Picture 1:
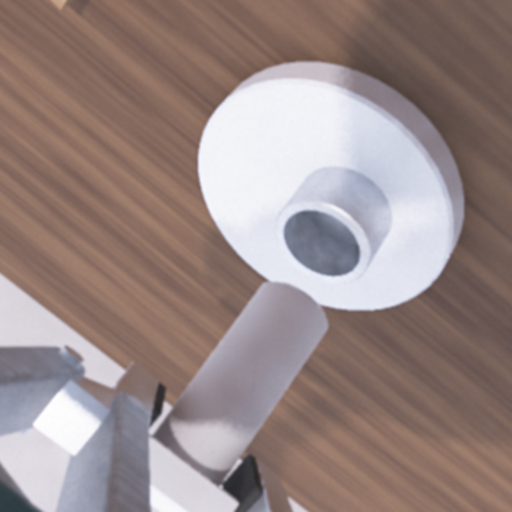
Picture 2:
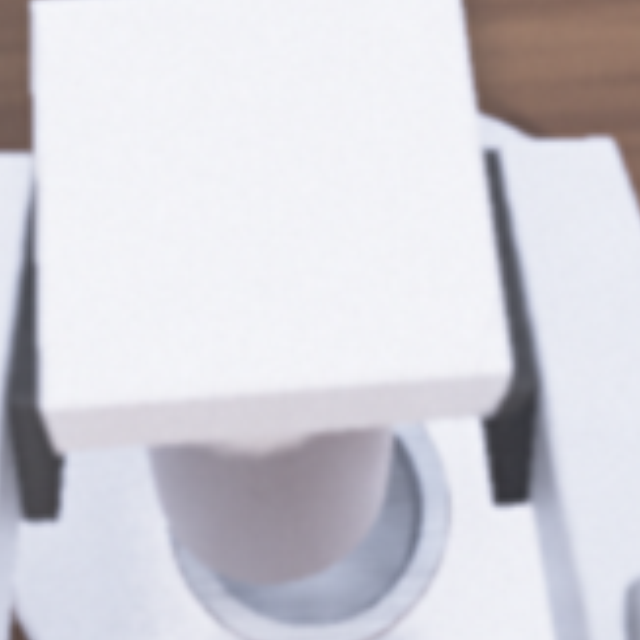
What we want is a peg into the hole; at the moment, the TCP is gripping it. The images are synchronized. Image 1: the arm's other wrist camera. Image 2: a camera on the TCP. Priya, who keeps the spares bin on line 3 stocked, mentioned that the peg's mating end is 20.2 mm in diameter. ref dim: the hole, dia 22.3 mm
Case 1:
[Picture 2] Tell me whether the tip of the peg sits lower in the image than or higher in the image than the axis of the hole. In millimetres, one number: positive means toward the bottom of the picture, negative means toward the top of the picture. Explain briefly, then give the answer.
Tip at (270, 471), hole at (309, 507)
Gap along the axis ≈ 18.8 mm
Pushed straight in, it lands at (268, 487)
Its miss has a component of 20.1 px toward the top of the picture
Scale that way ≈ 10.58 px/mm
Offset = 20.1 / 10.58 = 1.9 mm
So: -1.9
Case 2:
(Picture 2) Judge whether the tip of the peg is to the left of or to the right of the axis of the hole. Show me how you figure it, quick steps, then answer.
Tip at (270, 471), hole at (309, 507)
Gap along the axis ≈ 18.8 mm
Pushed straight in, it lands at (268, 487)
Its miss has a component of 40.7 px to the left
Scale that way ≈ 10.39 px/mm
Offset = 40.7 / 10.39 = 3.9 mm
So: left
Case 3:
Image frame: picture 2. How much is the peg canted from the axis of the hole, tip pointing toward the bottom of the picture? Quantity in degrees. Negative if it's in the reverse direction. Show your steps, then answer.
Tip at (270, 471)
50 mm back along its center line: (263, 248)
If it were straight, that would be at (278, 408)
The difference has a component of 163.3 px toward the top of the picture
At about 15.8 px/mm, that's 163.3 / 15.8 = 10.3 mm
Its tail end leans asin(10.3 / 50) = 12° that way, so its tip points toward the bottom of the picture
So: 12
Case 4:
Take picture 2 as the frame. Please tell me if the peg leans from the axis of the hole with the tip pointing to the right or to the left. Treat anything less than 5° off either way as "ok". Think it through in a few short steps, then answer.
Tip at (270, 471)
50 mm back along its center line: (263, 248)
If it were straight, that would be at (278, 408)
The difference has a component of 16.9 px to the left
At about 15.88 px/mm, that's 16.9 / 15.88 = 1.1 mm
Its tail end leans asin(1.1 / 50) = 1° that way, so its tip points to the right
So: ok
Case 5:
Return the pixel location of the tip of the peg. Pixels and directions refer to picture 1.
(296, 304)
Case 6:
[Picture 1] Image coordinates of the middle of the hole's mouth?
(320, 244)
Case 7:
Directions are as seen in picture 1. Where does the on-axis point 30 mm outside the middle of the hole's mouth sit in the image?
(268, 322)
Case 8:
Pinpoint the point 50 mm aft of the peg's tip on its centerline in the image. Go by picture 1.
(184, 462)
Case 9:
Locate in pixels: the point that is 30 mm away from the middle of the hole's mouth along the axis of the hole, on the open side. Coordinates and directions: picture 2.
(320, 485)
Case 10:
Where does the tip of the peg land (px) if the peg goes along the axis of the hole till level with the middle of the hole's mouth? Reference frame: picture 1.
(327, 257)
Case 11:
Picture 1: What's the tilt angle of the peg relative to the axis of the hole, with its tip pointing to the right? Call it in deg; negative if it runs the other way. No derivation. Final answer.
2
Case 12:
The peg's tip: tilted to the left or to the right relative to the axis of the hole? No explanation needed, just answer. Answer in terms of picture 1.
right
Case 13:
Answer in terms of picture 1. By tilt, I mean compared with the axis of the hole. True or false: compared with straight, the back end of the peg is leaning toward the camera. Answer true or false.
false
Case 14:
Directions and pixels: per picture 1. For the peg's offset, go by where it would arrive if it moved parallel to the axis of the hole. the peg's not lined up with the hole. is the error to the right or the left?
to the right
